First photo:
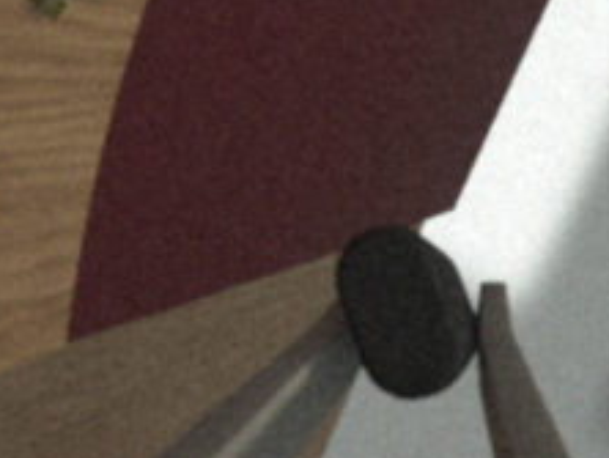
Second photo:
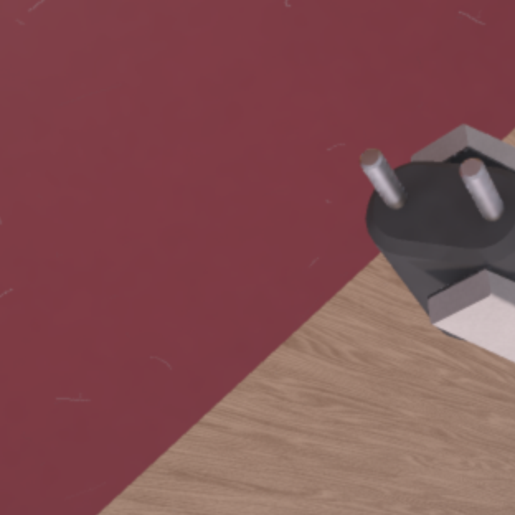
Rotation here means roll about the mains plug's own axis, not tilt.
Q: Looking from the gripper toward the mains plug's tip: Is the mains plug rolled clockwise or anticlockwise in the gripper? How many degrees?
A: 22° anticlockwise
